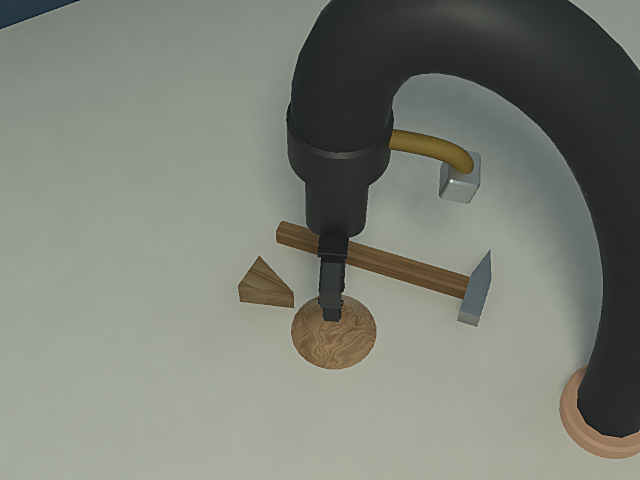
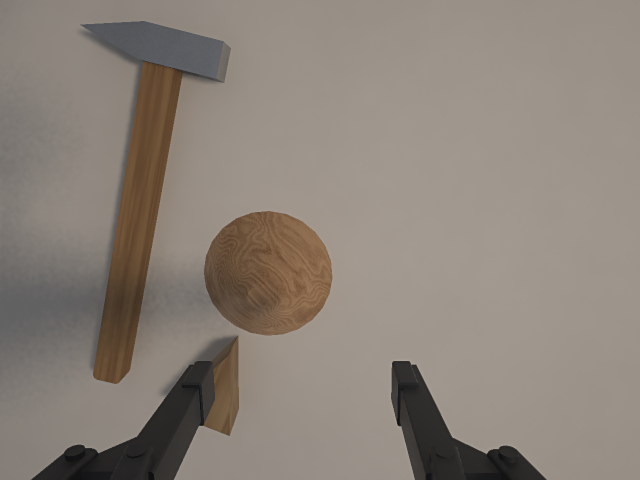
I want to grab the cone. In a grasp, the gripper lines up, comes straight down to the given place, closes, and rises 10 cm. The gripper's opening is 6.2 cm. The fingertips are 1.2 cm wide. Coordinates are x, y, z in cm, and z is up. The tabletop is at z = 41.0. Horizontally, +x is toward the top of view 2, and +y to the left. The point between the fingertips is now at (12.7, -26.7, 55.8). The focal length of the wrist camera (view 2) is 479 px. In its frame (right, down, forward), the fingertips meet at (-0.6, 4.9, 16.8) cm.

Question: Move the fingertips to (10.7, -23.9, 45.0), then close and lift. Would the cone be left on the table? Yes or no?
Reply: Yes

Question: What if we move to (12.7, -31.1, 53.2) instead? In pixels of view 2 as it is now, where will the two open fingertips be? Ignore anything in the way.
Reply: (338, 350) and (493, 350)

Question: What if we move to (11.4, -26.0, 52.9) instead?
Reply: (214, 376) and (363, 376)

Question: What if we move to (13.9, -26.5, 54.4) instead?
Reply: (216, 333) and (382, 332)

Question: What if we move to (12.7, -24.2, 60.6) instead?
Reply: (71, 473) and (316, 474)
